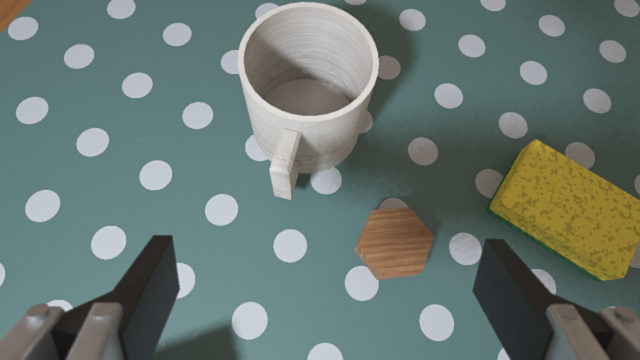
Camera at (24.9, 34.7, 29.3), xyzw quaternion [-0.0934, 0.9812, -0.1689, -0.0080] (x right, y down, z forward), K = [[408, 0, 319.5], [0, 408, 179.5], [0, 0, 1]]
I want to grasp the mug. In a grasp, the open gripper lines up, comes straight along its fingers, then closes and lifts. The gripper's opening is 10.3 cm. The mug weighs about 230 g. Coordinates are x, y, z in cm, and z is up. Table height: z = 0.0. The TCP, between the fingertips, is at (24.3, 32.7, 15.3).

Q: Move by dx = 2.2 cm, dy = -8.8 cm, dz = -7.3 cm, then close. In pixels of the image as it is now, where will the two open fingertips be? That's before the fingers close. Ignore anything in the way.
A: (220, 122) and (397, 126)

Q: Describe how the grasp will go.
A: It slips out as the fingers close.
